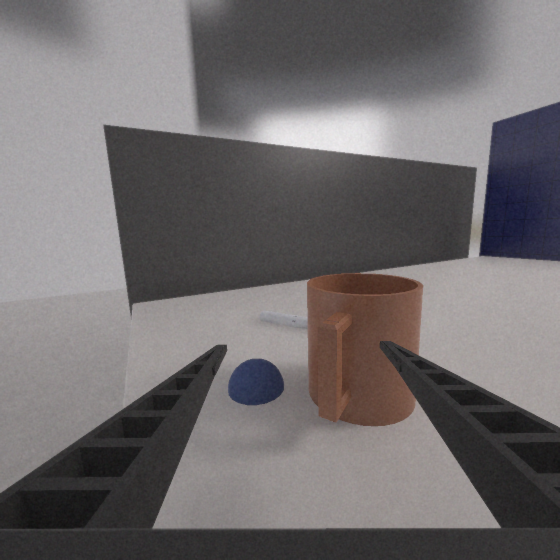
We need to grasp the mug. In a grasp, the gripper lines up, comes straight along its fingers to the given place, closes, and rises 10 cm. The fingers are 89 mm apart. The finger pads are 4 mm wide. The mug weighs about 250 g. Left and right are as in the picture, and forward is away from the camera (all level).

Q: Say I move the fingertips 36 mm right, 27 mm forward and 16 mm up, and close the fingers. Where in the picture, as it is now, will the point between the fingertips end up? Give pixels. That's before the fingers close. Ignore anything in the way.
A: [352, 304]

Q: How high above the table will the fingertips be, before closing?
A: 85 mm

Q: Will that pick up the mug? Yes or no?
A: No
